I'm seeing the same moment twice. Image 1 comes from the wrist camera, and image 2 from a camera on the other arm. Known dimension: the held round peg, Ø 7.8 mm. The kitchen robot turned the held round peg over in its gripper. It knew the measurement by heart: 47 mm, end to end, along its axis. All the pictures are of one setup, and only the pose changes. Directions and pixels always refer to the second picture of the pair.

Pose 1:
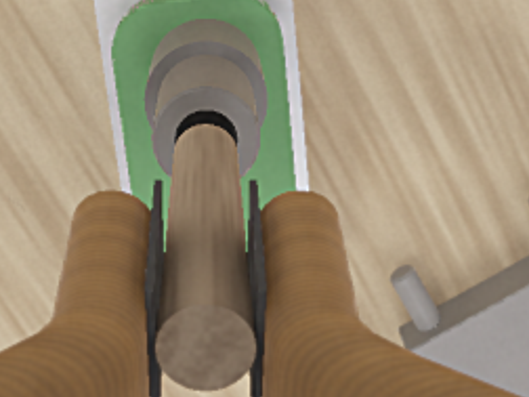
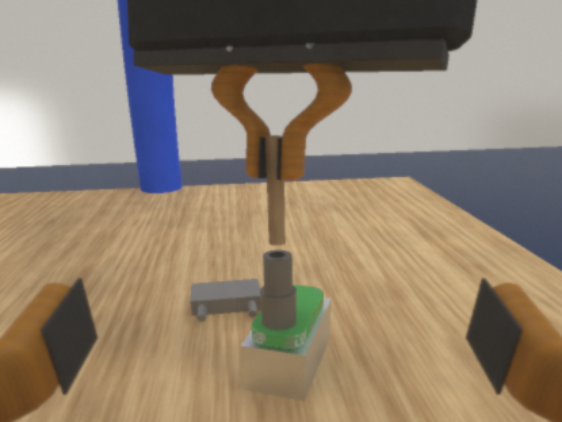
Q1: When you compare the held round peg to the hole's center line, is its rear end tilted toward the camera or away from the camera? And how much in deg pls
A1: 0 deg
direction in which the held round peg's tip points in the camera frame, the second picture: [0.02, 0.89, 0.45]

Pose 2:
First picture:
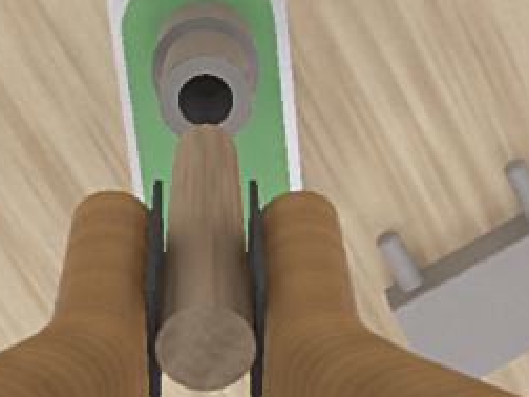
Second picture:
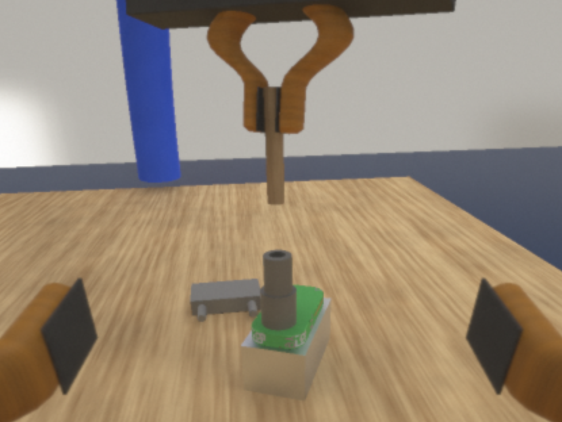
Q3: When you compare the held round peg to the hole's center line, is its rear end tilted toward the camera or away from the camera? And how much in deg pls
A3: 0 deg
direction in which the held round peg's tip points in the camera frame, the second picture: [0.02, 0.89, 0.45]

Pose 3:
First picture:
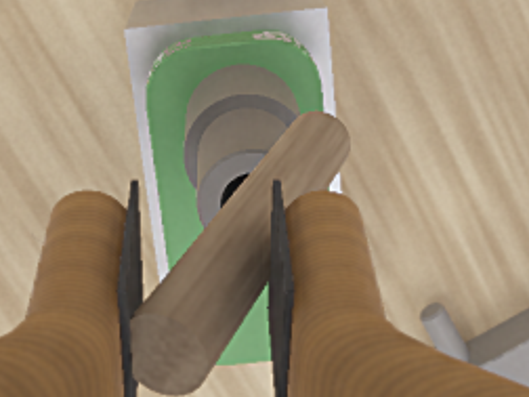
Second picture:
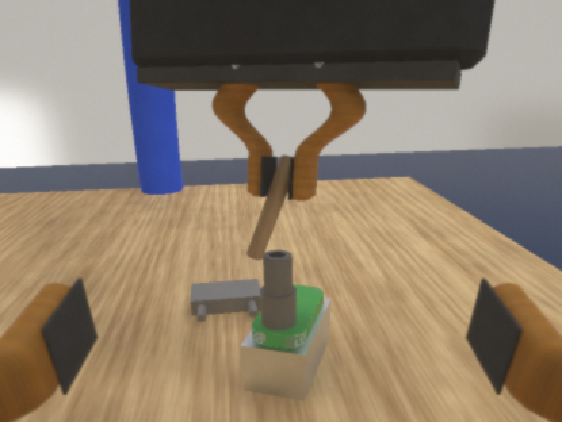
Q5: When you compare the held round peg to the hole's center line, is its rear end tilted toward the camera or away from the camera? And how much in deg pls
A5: toward, 5 deg
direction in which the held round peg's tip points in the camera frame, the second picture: [-0.34, 0.80, 0.49]

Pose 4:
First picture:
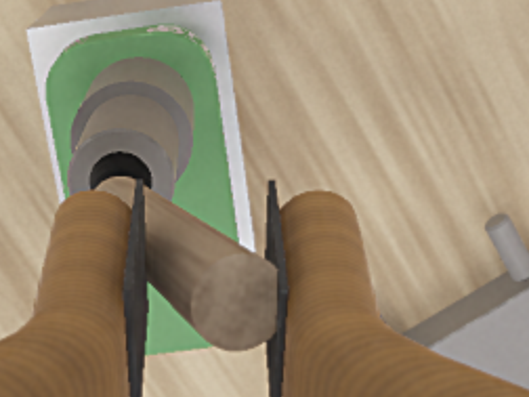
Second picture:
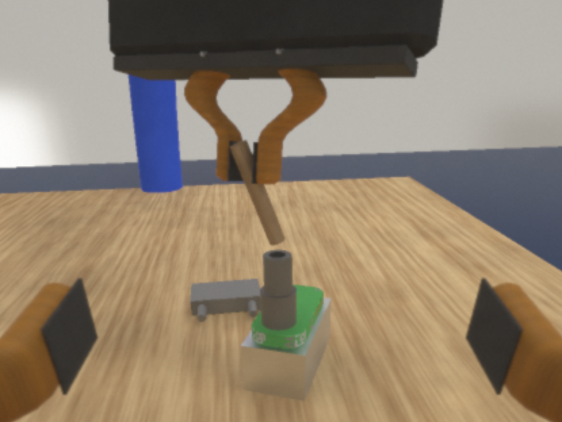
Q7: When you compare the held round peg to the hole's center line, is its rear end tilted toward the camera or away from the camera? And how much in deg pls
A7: toward, 2 deg
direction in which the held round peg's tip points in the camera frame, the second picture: [0.35, 0.82, 0.46]

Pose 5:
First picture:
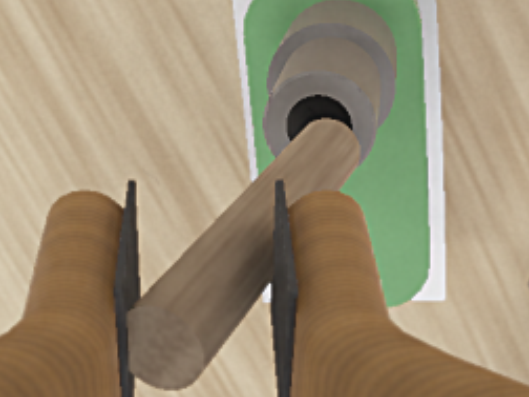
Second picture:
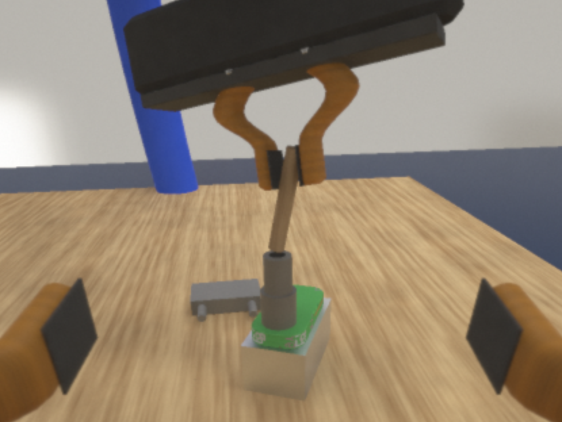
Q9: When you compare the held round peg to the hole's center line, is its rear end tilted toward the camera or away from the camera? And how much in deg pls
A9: toward, 4 deg
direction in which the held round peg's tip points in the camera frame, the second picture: [-0.18, 0.85, 0.49]

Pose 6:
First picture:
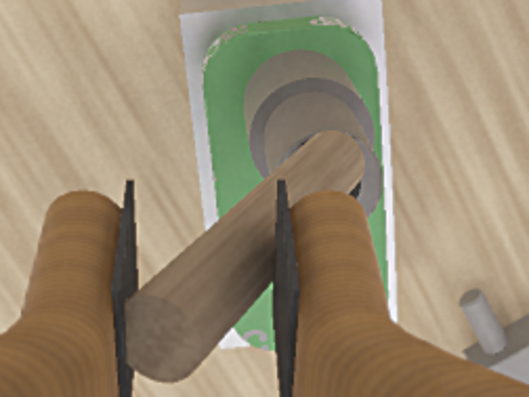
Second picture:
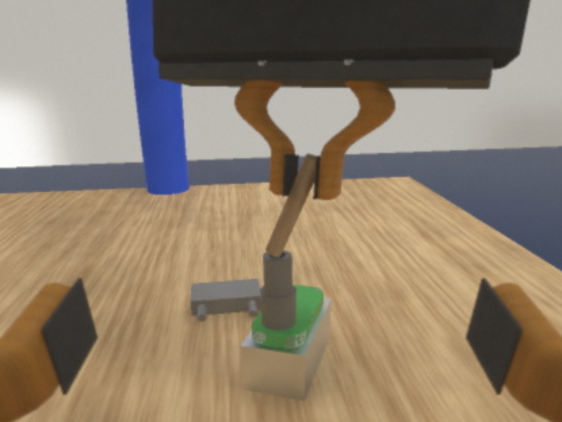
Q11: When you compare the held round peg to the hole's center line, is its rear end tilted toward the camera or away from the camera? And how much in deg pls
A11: toward, 11 deg
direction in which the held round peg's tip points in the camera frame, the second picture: [-0.36, 0.74, 0.56]
